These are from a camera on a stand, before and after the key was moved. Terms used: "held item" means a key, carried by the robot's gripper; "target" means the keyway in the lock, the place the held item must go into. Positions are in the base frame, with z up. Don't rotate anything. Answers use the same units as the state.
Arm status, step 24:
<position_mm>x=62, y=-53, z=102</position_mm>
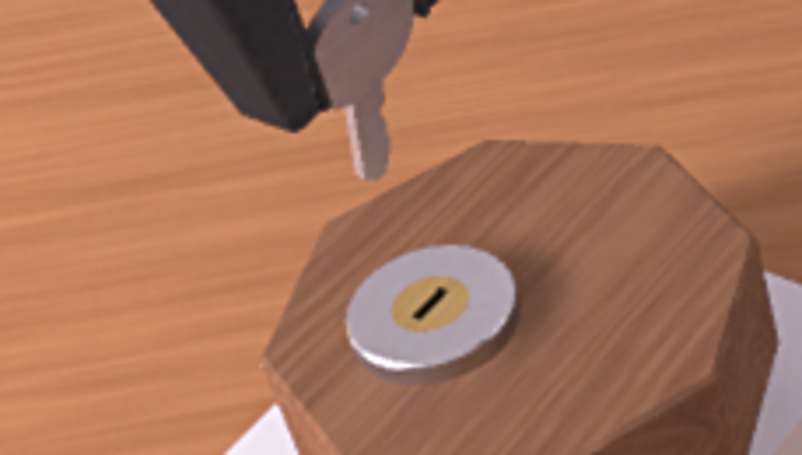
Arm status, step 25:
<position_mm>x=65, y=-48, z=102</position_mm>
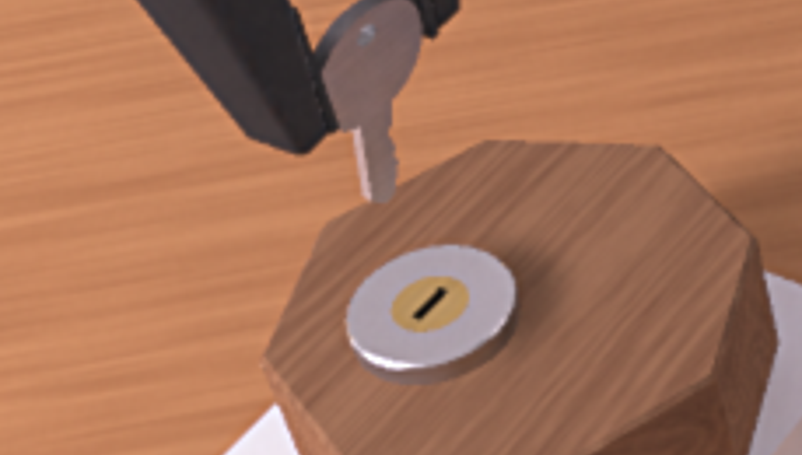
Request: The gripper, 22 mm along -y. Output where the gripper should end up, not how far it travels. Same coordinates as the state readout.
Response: x=65, y=-70, z=102
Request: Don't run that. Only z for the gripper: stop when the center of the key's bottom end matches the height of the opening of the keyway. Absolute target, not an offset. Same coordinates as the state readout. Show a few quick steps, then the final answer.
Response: Now at x=65, y=-48, z=102
Move by x=0, y=0, z=-28
x: 65 + 0 = 65
y: -48 + 0 = -48
z: 102 - 28 = 74
Answer: x=65, y=-48, z=74
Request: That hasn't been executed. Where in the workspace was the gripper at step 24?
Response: x=62, y=-53, z=102
